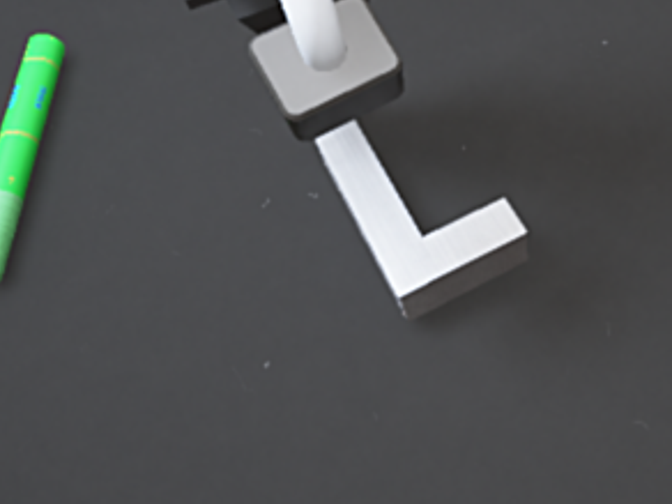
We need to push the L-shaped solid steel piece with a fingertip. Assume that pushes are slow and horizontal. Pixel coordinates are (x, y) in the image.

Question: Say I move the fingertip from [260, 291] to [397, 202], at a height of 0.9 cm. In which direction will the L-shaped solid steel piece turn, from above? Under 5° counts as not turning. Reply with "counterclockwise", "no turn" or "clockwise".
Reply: clockwise

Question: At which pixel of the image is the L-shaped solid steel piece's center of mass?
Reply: [406, 224]

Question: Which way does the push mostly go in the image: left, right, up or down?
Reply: right
